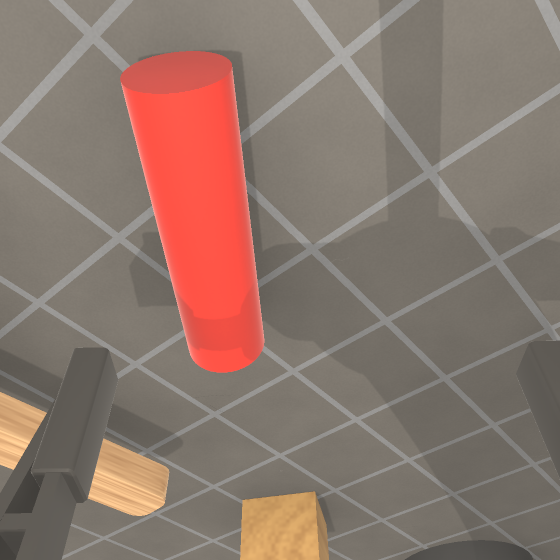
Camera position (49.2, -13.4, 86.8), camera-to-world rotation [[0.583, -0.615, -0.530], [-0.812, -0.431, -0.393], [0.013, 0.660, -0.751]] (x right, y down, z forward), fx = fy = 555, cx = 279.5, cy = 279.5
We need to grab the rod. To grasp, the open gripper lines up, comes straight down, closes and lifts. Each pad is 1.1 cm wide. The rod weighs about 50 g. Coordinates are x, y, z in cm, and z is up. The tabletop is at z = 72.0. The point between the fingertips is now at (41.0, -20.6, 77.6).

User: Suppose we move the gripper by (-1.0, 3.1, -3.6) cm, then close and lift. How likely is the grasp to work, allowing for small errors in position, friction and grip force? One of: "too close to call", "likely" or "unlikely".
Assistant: too close to call

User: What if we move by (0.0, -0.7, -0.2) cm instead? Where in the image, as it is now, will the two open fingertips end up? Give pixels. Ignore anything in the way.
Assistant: (138, 368) and (533, 362)

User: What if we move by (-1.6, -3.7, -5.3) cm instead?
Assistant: (220, 312) and (502, 308)

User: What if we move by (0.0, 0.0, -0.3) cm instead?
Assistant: (116, 356) and (517, 350)
